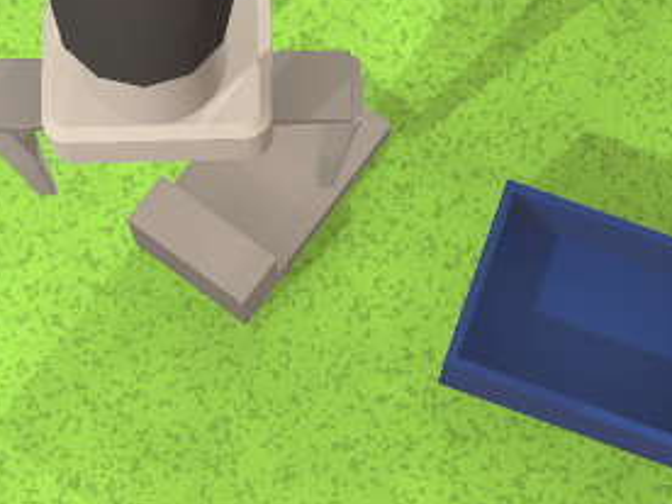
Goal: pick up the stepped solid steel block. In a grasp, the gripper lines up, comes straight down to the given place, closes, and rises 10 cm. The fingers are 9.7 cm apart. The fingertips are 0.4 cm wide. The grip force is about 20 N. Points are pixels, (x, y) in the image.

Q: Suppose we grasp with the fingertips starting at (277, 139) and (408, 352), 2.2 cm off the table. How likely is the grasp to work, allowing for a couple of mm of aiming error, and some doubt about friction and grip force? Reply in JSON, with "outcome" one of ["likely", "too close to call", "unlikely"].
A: {"outcome": "unlikely"}
